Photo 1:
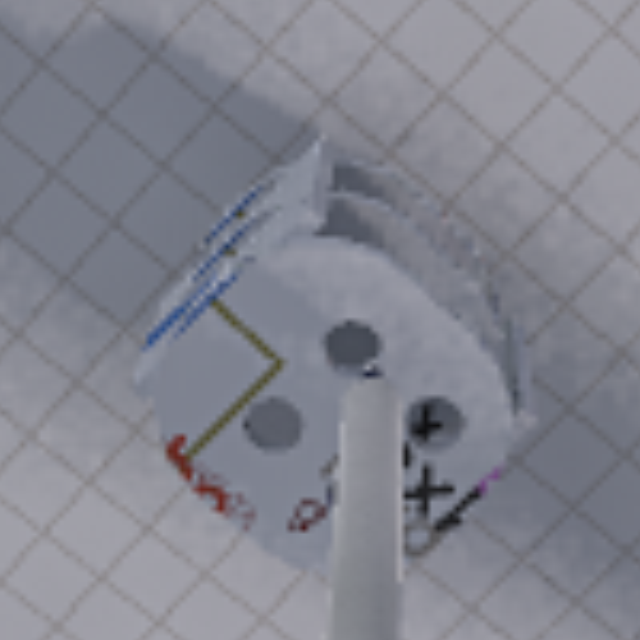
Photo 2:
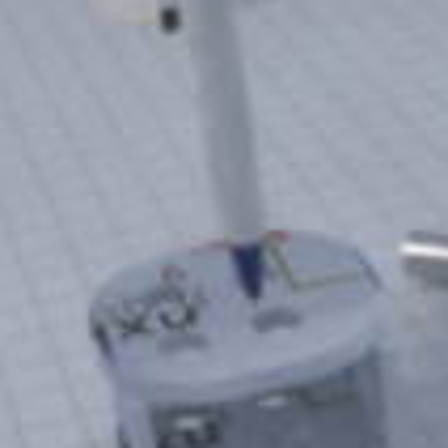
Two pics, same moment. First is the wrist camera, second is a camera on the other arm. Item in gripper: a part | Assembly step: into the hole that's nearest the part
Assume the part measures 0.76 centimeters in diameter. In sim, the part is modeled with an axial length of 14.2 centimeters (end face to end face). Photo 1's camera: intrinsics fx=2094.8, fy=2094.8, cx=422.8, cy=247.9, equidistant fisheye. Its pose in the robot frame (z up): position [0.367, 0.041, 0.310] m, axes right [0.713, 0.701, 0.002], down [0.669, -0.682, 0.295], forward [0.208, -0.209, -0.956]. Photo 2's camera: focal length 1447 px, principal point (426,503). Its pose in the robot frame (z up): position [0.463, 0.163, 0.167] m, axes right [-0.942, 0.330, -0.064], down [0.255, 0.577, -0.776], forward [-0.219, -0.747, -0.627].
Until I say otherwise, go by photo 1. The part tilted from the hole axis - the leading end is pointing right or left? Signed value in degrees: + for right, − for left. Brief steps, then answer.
Leading end at (373,364)
50 mm back along its center line: (367,521)
If it were straight, that would be at (364,521)
The difference has a component of 2.9 px right
At about 9.04 px/mm, that's 2.9 / 9.04 = 0.3 mm
Its back end leans asin(0.3 / 50) = 0° that way
Answer: 0
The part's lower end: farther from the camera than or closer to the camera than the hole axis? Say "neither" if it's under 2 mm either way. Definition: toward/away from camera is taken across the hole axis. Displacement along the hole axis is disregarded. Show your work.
Photo 1: leading end at (373,364), hole at (352,349)
Photo 2: leading end at (257,317), hole at (276,321)
Let g be the gap along the axis, d the offset away from photo 1's camera, and s the offset to the right in photo 1
s ≈ 3.0 mm
In photo 1 it looks 1.8 mm out along the axis: 0.34 g + 0.94 d - 0.01 s = 1.8
In photo 2 it looks 1.1 mm out along the axis: 0.86 g + 0.33 d - 0.4 s = 1.1
Solving: g = 2.2 mm, d = 1.1 mm
Answer: neither
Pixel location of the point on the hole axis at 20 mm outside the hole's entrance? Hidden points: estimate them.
(347,404)
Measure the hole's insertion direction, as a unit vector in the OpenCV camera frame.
[0.00, -0.29, 0.96]
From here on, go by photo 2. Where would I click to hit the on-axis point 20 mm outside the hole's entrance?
(259,206)
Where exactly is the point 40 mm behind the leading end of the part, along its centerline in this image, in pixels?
(217,70)
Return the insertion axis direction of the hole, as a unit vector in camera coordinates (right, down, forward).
[0.06, 0.78, 0.63]
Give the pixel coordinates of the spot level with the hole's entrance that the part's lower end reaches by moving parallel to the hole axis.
(259,329)
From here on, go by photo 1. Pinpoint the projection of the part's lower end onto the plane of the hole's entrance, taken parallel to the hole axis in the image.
(374,359)
